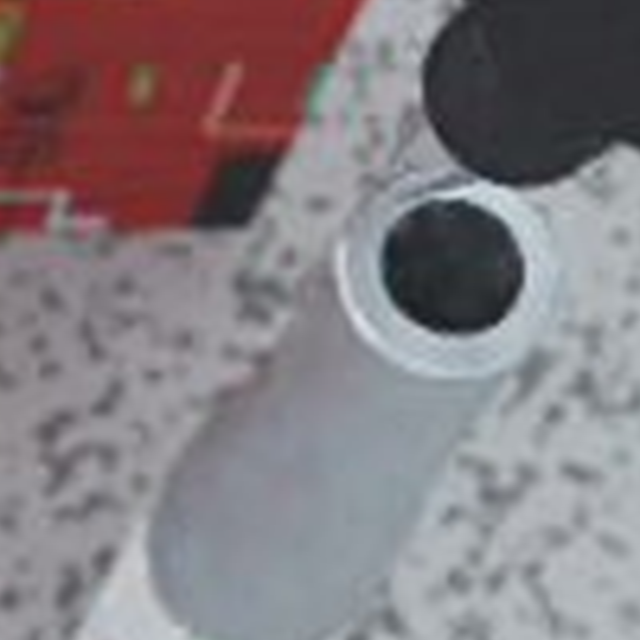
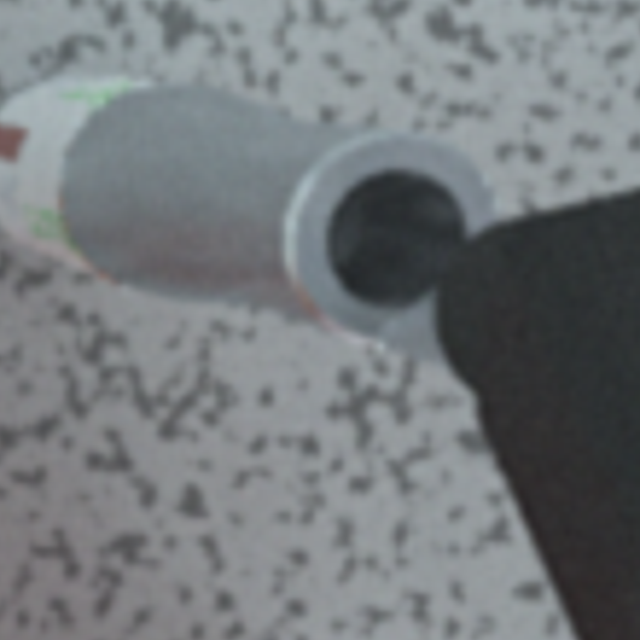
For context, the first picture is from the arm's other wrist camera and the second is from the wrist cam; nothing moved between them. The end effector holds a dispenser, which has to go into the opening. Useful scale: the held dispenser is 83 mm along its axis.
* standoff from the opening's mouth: 1.0 mm
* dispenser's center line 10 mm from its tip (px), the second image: (469, 326)
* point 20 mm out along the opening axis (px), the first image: (564, 101)
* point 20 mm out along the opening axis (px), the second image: (558, 276)
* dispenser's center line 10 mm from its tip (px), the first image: (456, 137)
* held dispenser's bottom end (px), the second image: (391, 337)
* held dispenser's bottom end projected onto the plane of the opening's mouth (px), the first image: (375, 202)
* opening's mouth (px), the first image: (453, 266)
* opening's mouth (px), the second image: (396, 239)
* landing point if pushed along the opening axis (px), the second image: (384, 335)
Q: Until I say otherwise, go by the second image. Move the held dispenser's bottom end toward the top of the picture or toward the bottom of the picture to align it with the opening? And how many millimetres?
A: up, 5.0 mm
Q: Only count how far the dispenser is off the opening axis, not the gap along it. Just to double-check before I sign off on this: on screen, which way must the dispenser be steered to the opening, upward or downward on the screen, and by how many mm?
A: Upward, 5.0 mm
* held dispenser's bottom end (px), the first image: (380, 194)
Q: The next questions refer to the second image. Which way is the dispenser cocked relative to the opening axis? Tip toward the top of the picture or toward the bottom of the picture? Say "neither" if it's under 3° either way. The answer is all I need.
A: down
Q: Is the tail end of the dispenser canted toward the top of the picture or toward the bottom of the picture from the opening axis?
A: up
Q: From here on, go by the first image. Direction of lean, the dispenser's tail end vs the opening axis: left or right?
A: right
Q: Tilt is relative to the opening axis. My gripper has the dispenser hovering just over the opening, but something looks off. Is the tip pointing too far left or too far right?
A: Too far left.
